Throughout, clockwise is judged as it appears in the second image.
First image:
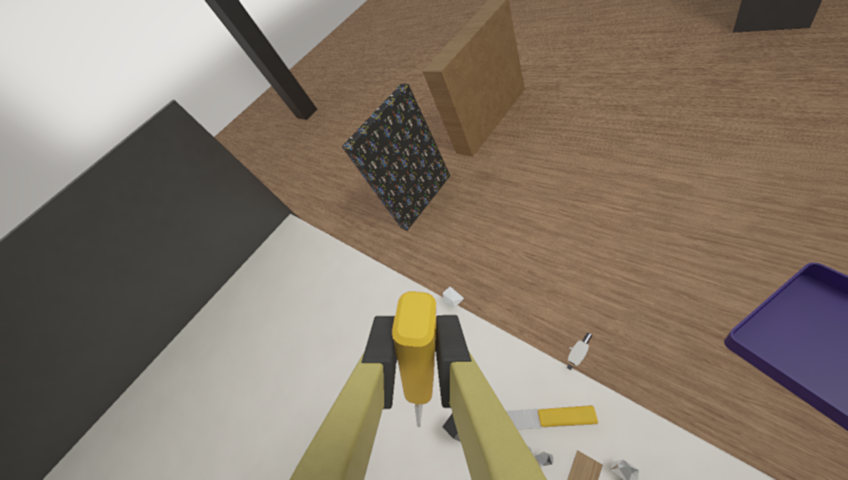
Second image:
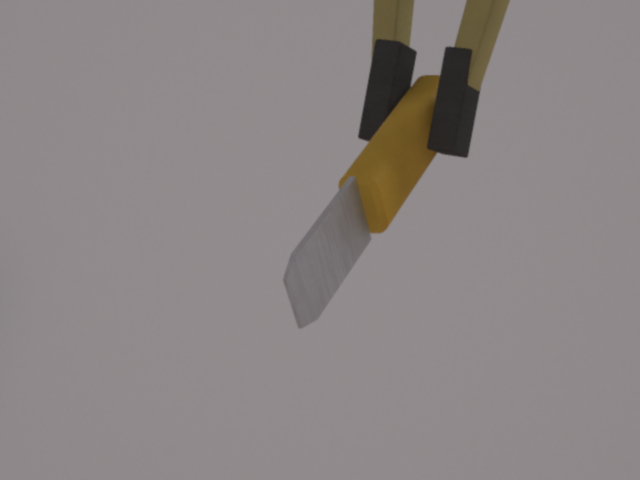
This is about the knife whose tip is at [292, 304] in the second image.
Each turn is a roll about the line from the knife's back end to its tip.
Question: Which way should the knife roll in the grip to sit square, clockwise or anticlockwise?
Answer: clockwise

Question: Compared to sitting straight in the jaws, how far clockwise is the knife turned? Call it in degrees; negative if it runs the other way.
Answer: -8

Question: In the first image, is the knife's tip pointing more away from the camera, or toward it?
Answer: away

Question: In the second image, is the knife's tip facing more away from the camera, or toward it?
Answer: toward
